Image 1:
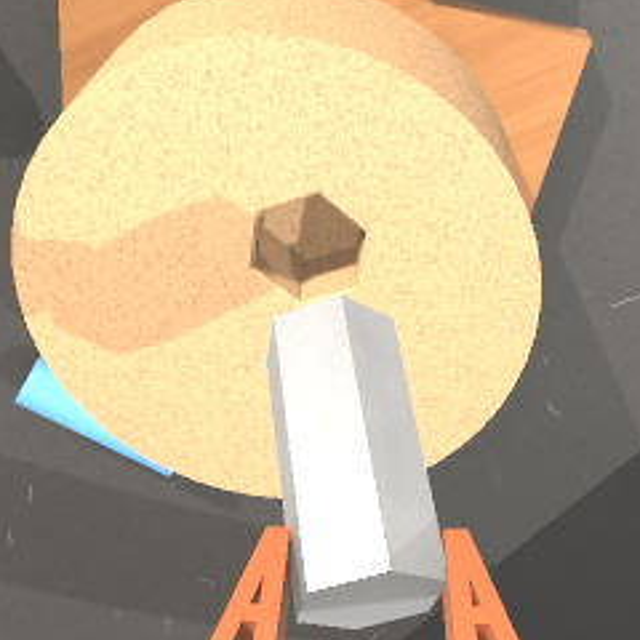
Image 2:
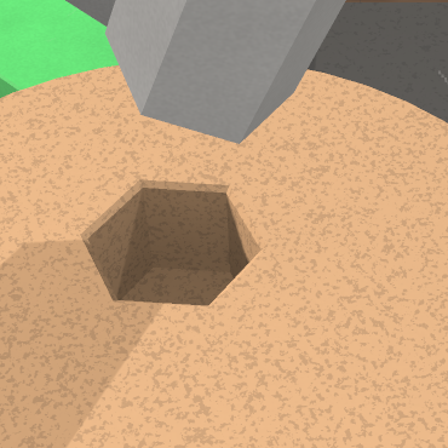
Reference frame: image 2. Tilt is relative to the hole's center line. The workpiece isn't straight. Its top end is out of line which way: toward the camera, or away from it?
toward
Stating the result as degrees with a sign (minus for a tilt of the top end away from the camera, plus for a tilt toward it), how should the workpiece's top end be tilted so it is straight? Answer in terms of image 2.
-12°
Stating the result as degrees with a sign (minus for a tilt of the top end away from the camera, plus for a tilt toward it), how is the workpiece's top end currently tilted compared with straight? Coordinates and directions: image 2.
+12°
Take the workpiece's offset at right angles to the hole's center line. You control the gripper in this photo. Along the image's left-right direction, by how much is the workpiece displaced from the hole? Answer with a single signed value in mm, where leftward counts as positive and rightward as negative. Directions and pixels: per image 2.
-6.9 mm
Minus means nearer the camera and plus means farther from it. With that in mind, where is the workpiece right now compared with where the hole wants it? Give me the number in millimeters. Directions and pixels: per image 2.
+2.4 mm
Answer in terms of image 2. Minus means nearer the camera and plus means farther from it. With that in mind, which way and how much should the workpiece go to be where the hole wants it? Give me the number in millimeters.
-2.4 mm
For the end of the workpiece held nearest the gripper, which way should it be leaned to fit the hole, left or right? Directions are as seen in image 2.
left
